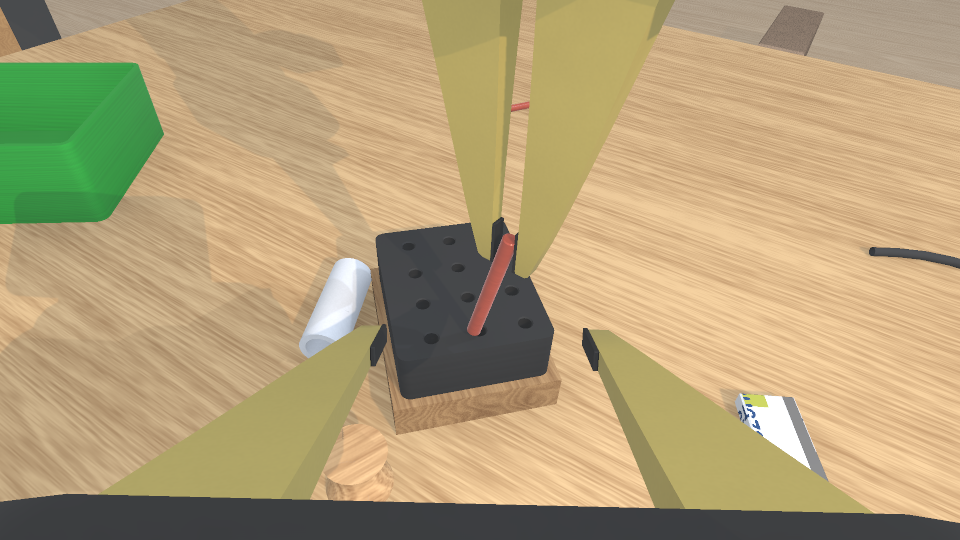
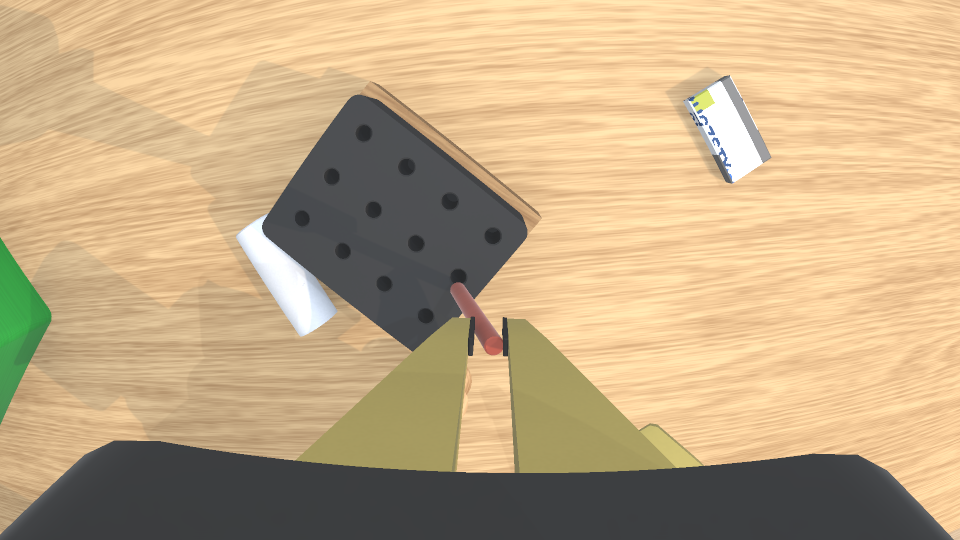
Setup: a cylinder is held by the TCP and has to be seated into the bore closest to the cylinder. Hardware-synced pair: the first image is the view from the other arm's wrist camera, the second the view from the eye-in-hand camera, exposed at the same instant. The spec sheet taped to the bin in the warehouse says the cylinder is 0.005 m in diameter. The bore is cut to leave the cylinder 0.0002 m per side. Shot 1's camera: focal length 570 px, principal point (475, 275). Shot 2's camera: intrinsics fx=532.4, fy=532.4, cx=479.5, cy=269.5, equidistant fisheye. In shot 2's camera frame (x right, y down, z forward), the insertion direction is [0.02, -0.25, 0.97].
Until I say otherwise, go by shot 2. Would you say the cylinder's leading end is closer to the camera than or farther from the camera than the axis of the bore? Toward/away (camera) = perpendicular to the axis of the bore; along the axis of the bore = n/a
Farther
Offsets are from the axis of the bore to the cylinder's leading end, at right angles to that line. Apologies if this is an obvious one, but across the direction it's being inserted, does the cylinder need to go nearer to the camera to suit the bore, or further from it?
nearer
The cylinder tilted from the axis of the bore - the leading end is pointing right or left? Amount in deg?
13.4 deg left
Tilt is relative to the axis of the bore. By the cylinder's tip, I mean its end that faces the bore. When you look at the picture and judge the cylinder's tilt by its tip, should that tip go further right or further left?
The tip should go further right.
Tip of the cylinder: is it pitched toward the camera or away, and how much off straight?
Away, 3.5°
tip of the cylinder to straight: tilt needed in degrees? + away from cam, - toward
-3.5°
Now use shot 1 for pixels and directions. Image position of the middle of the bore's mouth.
(478, 330)
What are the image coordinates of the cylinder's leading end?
(473, 330)
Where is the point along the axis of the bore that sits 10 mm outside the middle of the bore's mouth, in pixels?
(479, 311)
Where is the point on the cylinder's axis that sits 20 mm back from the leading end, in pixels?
(486, 297)
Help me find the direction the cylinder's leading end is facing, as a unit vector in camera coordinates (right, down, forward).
[-0.22, 0.62, 0.75]
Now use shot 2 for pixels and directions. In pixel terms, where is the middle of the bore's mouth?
(458, 277)
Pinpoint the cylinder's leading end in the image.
(457, 289)
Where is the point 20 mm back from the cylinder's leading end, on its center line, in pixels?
(469, 308)
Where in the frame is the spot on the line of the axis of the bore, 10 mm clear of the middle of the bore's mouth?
(456, 285)
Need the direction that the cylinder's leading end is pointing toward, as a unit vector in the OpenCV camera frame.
[-0.22, -0.24, 0.95]
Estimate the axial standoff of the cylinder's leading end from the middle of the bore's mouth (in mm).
3
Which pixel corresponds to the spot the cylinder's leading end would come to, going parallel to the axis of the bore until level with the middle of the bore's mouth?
(458, 287)
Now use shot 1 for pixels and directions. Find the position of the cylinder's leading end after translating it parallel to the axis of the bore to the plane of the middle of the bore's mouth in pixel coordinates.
(473, 335)
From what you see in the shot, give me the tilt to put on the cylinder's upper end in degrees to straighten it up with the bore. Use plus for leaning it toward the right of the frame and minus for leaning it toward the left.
-11.5°
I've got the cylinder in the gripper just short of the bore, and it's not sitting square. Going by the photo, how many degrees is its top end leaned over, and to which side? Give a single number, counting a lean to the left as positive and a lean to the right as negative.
-11.5°
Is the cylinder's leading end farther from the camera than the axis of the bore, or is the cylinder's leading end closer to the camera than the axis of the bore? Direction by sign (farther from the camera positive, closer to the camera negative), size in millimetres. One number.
-3
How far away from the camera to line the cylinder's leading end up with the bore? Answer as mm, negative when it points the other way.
+3
